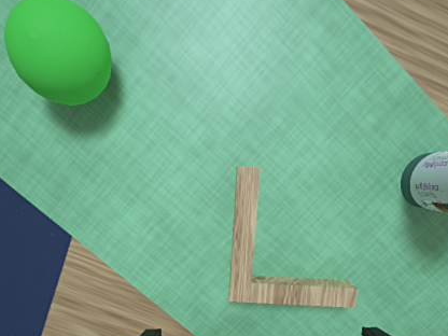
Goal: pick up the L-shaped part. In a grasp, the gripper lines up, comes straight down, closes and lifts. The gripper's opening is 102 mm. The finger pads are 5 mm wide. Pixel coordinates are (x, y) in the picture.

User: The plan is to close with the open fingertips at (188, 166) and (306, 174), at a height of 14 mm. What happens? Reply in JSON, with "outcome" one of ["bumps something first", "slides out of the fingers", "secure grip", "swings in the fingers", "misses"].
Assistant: {"outcome": "secure grip"}
